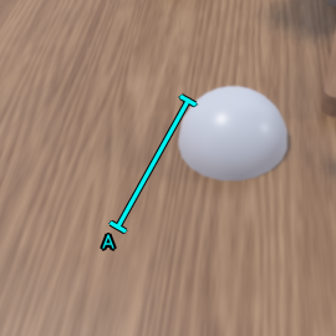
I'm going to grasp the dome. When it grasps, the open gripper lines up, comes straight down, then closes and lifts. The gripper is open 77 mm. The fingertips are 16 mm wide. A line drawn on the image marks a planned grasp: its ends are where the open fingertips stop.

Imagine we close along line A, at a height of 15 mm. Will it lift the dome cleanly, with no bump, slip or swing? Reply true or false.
false
